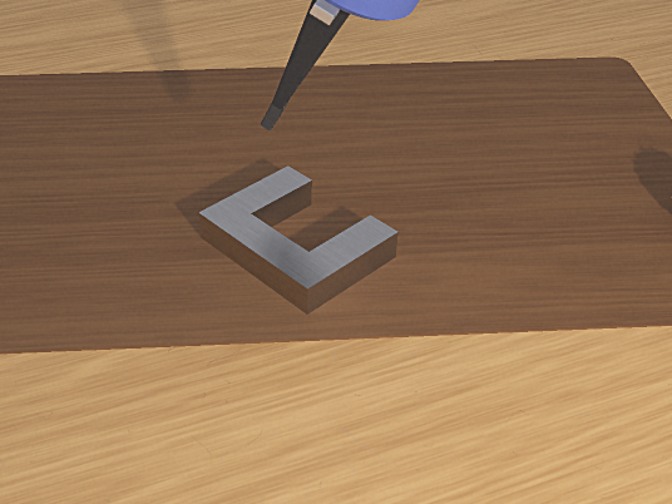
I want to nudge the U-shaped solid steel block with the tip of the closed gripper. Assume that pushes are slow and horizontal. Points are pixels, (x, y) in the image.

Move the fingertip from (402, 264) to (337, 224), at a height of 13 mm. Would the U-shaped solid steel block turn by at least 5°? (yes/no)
yes
